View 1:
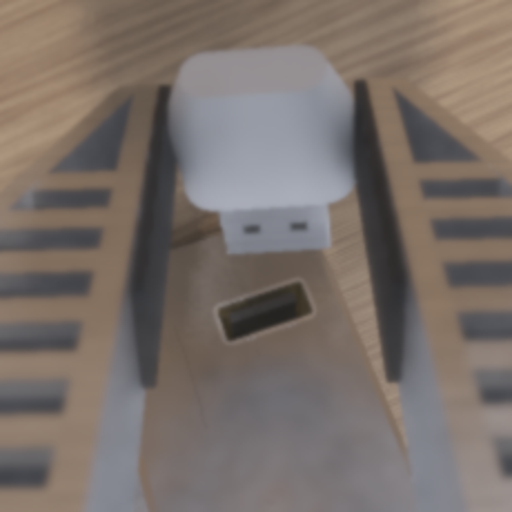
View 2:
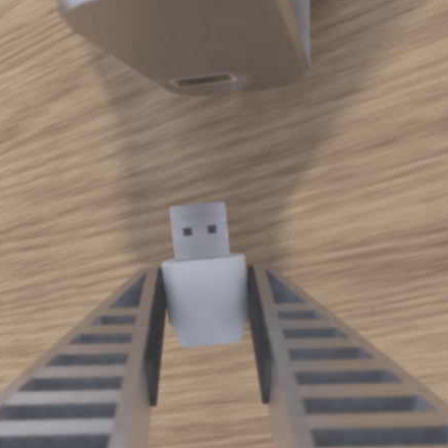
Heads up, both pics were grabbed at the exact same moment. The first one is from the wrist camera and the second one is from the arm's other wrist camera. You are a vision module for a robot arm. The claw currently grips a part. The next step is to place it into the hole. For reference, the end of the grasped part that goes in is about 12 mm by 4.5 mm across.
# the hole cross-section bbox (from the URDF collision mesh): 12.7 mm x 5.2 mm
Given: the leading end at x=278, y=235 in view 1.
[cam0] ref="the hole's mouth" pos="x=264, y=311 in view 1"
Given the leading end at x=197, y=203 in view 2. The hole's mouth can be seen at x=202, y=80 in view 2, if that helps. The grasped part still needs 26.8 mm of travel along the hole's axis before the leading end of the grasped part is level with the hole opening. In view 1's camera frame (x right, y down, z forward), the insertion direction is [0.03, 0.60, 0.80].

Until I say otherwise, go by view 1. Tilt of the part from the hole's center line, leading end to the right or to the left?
Right
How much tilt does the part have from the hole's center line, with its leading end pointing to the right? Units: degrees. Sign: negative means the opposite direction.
+4
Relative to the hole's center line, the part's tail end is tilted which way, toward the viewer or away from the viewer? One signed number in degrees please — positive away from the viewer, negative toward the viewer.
+3
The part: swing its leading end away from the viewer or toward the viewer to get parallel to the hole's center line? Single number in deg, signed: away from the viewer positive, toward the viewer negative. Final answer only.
+3
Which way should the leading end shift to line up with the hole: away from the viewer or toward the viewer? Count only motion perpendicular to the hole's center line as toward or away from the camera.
Away
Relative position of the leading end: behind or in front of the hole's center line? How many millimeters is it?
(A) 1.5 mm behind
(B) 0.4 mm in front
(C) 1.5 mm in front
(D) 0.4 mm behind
C
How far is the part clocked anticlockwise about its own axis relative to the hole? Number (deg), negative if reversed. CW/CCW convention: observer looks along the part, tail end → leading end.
-18
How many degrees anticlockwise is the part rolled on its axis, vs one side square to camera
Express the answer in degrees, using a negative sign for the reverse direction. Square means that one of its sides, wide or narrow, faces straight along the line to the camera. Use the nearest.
-6
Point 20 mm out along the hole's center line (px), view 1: x=262, y=248
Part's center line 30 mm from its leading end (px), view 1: x=253, y=80
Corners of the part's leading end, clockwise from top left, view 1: x=228, y=221, x=328, y=215, x=331, y=249, x=228, y=255
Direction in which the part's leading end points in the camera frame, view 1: [0.10, 0.64, 0.76]
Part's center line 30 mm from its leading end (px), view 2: x=210, y=335
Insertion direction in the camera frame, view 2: [-0.03, -1.00, -0.07]
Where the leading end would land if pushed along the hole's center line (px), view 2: x=193, y=78
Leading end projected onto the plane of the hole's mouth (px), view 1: x=279, y=321
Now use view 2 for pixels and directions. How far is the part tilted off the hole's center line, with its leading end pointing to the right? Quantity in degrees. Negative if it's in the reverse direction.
-4
